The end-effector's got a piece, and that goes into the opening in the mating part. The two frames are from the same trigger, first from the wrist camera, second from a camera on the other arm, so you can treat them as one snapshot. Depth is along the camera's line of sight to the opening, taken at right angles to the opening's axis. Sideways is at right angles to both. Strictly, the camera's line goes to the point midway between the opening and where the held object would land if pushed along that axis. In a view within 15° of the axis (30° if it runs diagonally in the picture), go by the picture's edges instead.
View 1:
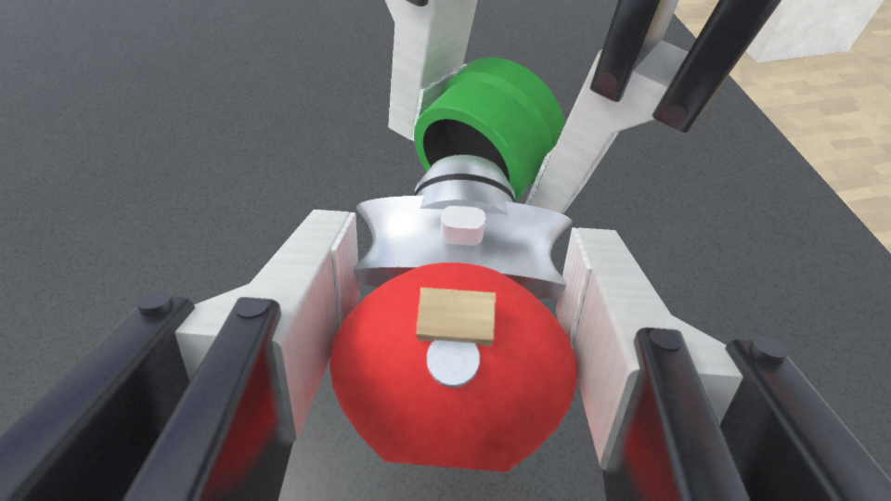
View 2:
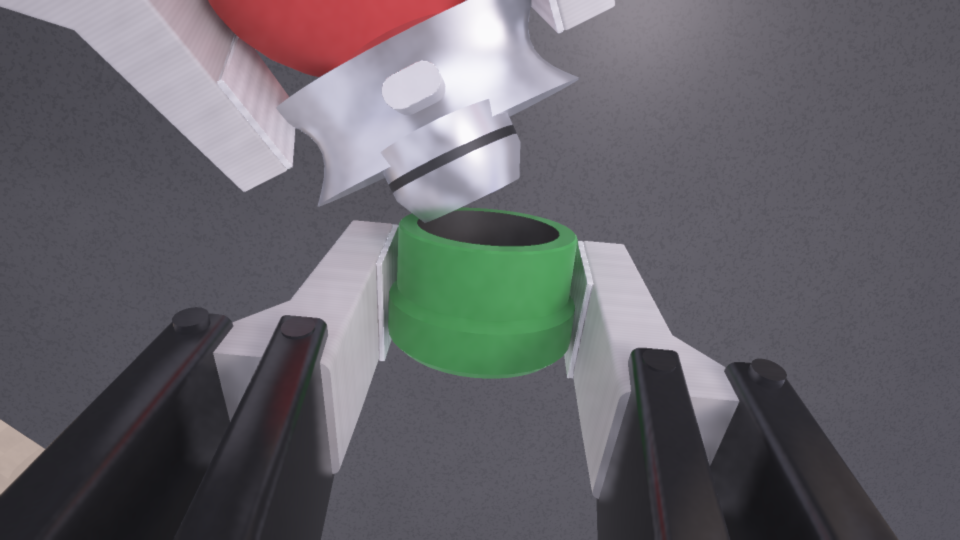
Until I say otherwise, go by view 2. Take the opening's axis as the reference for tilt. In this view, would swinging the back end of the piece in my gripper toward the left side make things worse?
Yes
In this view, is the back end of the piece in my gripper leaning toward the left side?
Yes
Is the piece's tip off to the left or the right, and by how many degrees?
The right, 30°
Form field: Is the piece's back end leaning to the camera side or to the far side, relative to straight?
The back end leans 8° to the far side.
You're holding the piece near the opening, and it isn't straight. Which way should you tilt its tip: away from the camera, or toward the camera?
away
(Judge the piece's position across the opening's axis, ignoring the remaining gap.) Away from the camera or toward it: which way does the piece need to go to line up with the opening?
away
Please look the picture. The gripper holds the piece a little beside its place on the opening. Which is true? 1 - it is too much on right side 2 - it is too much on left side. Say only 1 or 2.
2
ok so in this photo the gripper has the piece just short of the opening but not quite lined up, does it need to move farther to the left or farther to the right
farther to the right
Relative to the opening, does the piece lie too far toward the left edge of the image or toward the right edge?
It lies too far toward the left edge.
